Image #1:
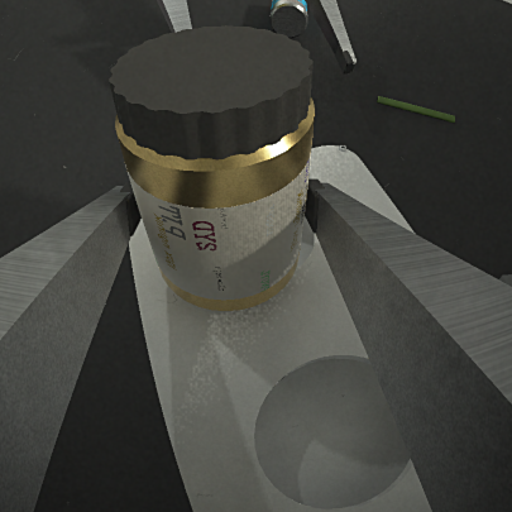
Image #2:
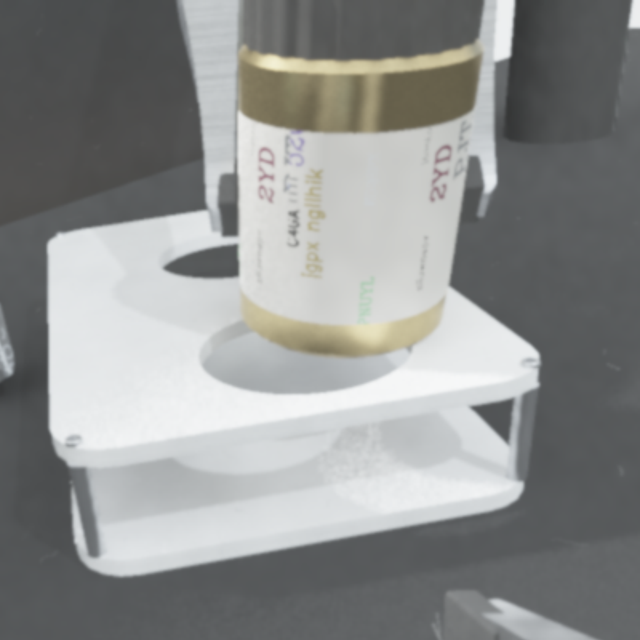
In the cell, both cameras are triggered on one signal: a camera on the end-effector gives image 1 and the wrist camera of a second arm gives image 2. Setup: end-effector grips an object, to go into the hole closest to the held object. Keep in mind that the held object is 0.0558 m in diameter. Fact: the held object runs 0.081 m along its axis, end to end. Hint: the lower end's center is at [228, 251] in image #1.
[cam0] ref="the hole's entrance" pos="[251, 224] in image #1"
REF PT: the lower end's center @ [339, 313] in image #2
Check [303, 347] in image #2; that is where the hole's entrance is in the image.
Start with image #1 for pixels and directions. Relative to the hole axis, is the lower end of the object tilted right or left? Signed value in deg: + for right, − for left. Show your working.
Lower end at [228, 251]
50 mm back along its center line: [218, 153]
If it were straight, that would be at [230, 162]
The difference has a component of 12.9 px left
At about 3.32 px/mm, that's 12.9 / 3.32 = 3.9 mm
Its tail end leans asin(3.9 / 50) = 4° that way, so its lower end points right
Final answer: +4
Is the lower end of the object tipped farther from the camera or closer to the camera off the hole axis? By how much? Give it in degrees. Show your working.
If it were straight, the object would be seen about 32° from end-on
It's seen about 36° from end-on
Its tail end leans 36 - 32 = 4° farther from the camera, so its lower end points closer to the camera
Final answer: 4° closer
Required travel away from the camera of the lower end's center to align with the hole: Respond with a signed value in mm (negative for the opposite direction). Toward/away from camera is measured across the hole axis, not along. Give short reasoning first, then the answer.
Image #1: lower end at [228, 251], hole at [251, 224]
Image #2: lower end at [339, 313], hole at [303, 347]
Let g be the gap along the axis, d the offset away from image #1's camera, and s the offset to the right in image #1
s ≈ -8.7 mm
In image #1 it looks -11.8 mm out along the axis: 0.59 g + 0.81 d + 0.04 s = -11.8
In image #2 it looks 8.8 mm out along the axis: 0.92 g - 0.4 d + 0.04 s = 8.8
Solving: g = 2.9 mm, d = -16.2 mm
Final answer: +16.2
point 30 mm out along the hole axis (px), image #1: [255, 176]
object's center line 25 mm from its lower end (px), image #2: [345, 226]
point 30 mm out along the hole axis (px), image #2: [299, 236]
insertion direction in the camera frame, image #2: [0.11, 0.85, 0.51]
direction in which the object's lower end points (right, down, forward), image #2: [0.05, 0.81, 0.59]
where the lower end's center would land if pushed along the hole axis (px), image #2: [339, 322]
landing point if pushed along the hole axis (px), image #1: [227, 255]
